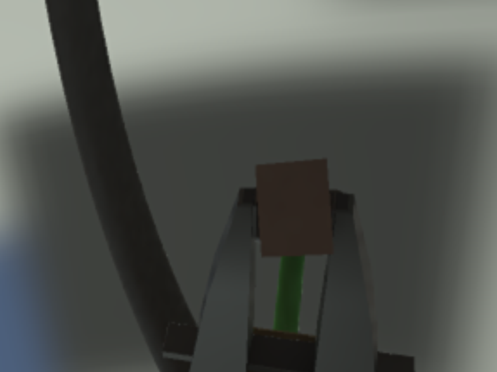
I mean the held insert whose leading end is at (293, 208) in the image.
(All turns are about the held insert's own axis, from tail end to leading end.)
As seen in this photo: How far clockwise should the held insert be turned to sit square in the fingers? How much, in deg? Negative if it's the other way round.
8.5
